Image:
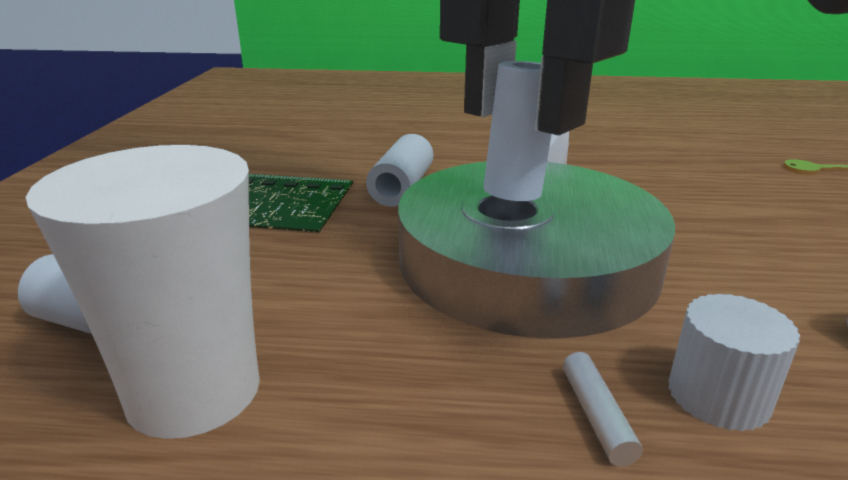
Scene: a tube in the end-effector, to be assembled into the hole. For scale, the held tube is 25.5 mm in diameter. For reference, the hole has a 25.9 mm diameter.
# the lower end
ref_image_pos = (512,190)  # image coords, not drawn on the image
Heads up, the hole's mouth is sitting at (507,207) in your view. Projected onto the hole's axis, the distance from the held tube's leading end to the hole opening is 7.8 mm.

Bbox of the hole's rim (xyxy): [478, 195, 536, 219]
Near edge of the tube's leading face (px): (511,200)
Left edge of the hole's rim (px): (478,205)
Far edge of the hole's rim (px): (508,195)
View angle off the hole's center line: 65°
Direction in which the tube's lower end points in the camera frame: [-0.07, 0.90, 0.43]
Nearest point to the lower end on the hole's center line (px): (508,190)
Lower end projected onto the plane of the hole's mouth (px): (511,206)
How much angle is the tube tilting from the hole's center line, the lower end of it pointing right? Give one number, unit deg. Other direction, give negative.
-4
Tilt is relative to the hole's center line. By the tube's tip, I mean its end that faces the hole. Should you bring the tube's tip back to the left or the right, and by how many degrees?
The right, 4°
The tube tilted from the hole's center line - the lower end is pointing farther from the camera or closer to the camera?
Closer
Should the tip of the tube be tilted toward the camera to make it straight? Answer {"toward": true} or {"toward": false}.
{"toward": false}
